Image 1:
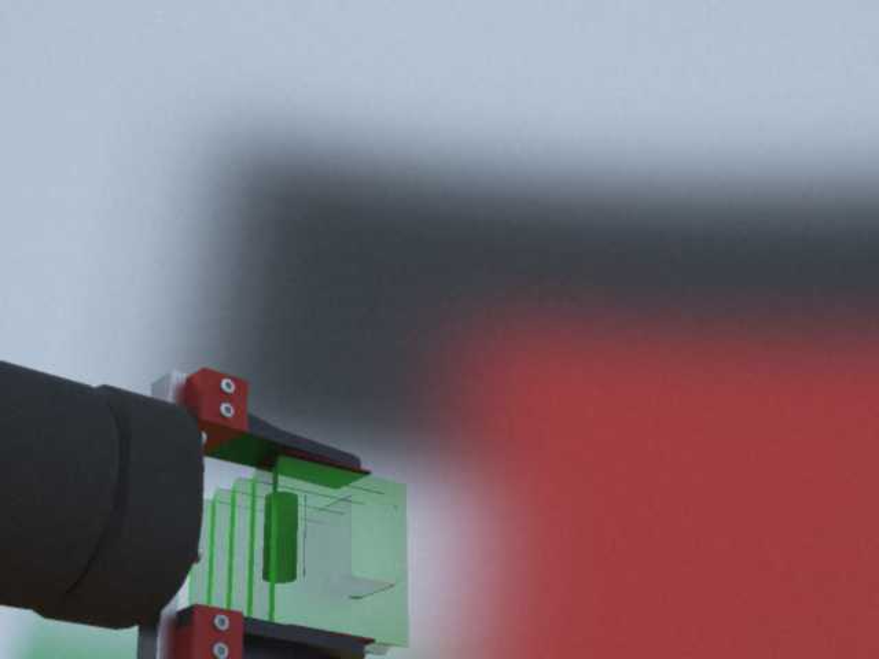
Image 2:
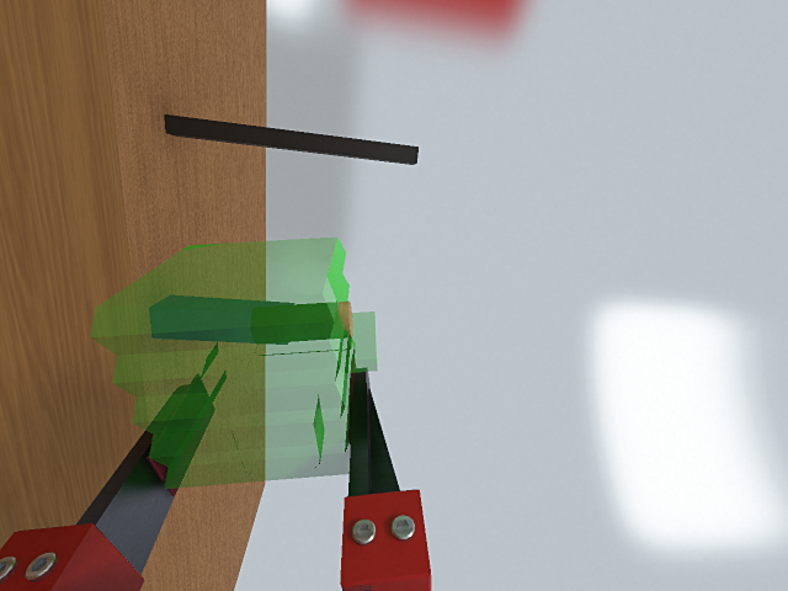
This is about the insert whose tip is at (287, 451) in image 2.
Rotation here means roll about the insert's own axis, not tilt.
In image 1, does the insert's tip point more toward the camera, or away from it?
toward
